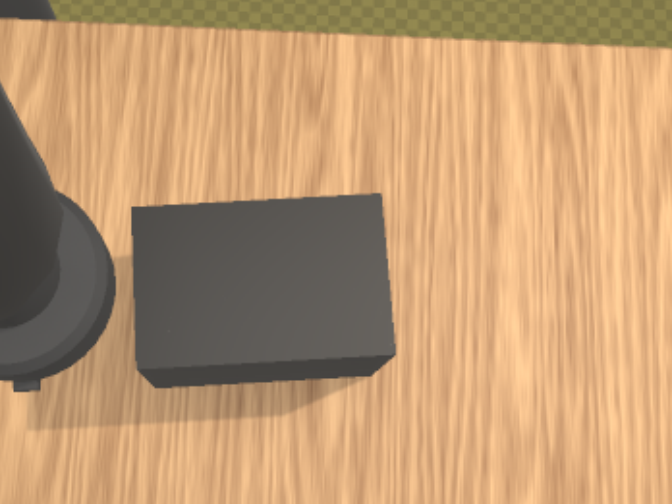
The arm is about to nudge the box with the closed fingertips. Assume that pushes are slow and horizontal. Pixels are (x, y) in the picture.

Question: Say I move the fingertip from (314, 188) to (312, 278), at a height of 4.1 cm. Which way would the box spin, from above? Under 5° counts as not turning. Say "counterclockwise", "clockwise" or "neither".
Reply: clockwise
